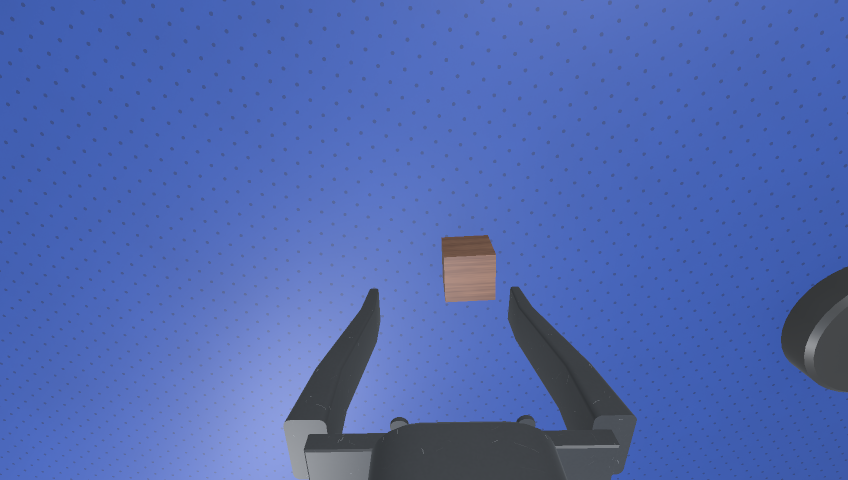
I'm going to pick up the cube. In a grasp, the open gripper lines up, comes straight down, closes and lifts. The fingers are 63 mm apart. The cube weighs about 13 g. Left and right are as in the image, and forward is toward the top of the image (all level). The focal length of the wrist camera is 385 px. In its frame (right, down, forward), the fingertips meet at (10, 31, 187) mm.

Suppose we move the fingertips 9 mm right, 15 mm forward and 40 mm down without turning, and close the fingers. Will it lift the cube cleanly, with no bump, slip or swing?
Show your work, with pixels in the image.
Open fingertips: (400, 244) and (511, 242)
Their height above the table: 10 mm
Way in: clear.
The fingers overlap it by 18 mm from their tips.
Width at the pads: 27 mm
Once gripped, the pads press on it head-on.
Weight: about 13 g
Center of mass: (467, 267), 11 mm horizontally from the middle of where it's gripped
The pads can hold that.
Answer: Yes.

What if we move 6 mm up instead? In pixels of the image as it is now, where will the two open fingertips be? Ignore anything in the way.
(378, 312) and (511, 310)
